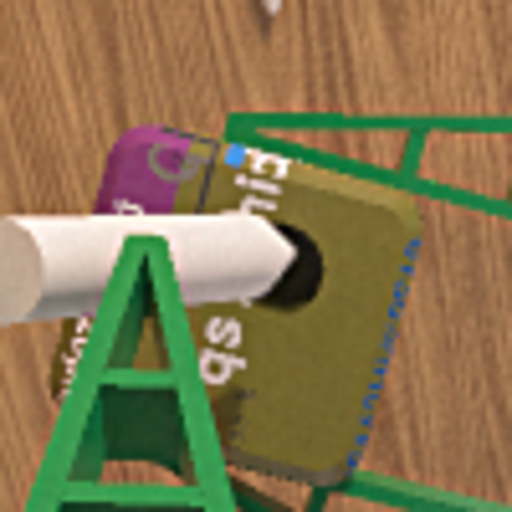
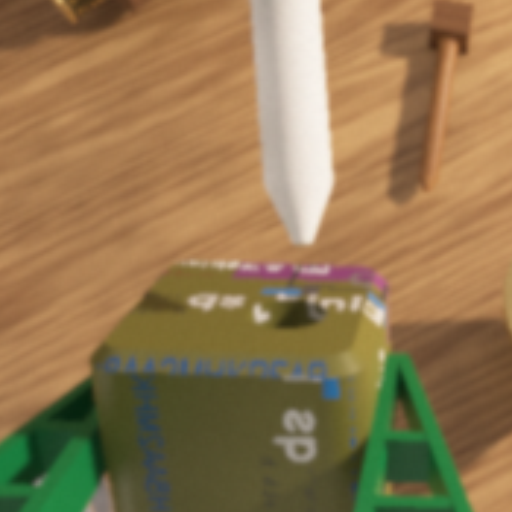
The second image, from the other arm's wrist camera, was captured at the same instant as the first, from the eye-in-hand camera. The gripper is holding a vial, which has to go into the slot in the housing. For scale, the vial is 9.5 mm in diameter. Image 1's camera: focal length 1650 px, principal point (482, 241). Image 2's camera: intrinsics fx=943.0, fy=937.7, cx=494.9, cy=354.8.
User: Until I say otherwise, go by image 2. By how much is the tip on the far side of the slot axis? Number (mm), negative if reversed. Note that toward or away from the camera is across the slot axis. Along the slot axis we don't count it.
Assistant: -1.8
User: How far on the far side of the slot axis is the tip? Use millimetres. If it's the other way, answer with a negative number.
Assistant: -1.8
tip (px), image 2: (302, 244)
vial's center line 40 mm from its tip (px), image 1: (65, 267)
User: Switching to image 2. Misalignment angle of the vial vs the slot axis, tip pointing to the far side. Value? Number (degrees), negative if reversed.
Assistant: -27
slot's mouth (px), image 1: (276, 269)
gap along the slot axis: 11.4 mm
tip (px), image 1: (285, 253)
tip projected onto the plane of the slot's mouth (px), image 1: (292, 248)
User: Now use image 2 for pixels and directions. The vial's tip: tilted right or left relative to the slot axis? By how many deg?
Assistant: right, 1°
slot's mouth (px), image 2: (287, 313)
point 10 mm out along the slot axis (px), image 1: (269, 274)
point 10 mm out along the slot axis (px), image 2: (283, 250)
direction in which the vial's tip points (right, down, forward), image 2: [0.08, 1.00, -0.01]
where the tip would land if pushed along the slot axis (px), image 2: (306, 317)
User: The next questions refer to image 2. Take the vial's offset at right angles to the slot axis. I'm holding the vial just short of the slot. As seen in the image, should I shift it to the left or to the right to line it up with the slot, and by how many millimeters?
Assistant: To the left, 2.7 mm
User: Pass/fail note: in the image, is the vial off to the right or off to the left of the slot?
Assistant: Off to the right
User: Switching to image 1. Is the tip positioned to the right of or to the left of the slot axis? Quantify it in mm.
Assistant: right, 1.9 mm
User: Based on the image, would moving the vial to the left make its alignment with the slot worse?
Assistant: No
